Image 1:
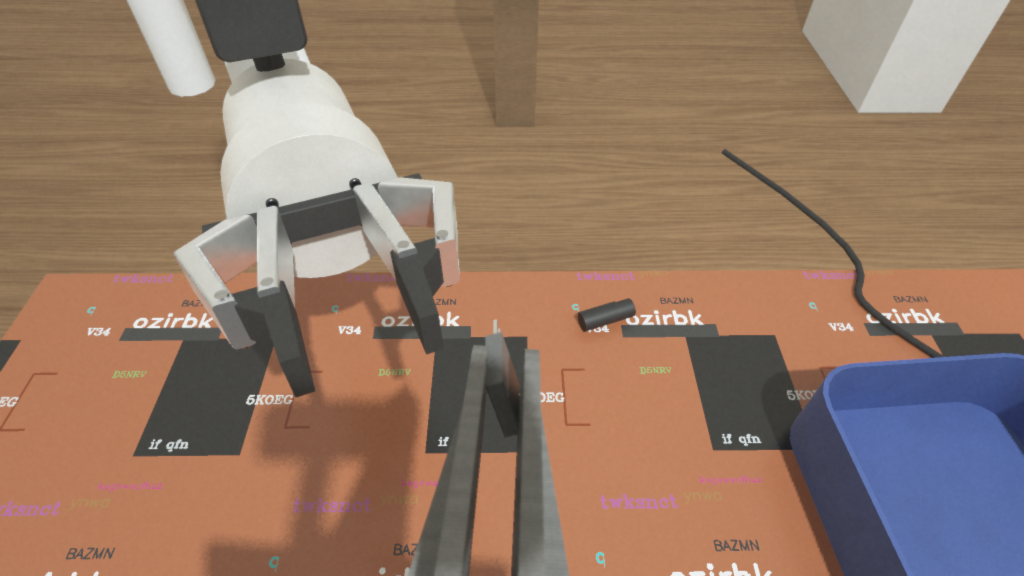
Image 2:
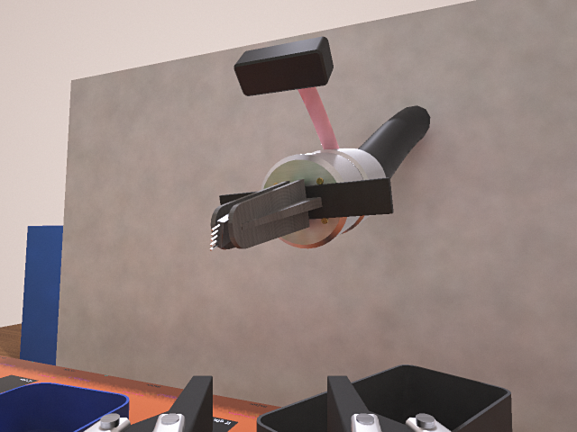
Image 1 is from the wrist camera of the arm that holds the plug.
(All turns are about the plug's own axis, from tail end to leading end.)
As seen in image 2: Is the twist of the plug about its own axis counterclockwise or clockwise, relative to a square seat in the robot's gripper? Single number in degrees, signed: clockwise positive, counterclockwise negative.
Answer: 19
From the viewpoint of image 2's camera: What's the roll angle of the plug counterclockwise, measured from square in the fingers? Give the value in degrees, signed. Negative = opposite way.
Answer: -19
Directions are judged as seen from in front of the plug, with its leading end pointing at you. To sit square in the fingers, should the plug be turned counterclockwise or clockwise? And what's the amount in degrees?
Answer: Counterclockwise, 19°
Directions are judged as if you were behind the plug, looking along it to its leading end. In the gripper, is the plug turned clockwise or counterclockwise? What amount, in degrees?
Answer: Counterclockwise, 19°
